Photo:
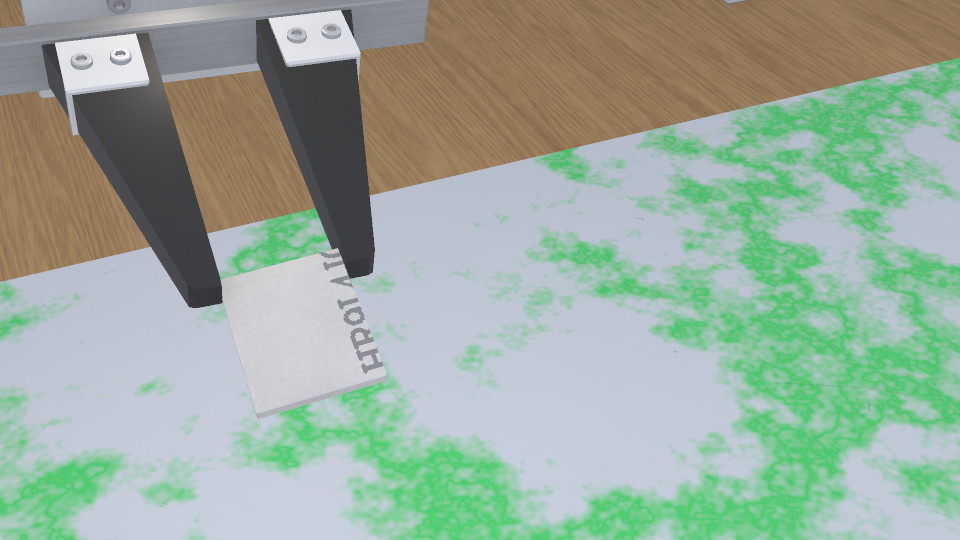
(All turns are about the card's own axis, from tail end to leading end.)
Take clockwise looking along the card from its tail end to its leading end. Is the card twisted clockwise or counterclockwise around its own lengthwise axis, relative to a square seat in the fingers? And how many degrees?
clockwise, 7°
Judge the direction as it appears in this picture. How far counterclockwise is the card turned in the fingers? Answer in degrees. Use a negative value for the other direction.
7
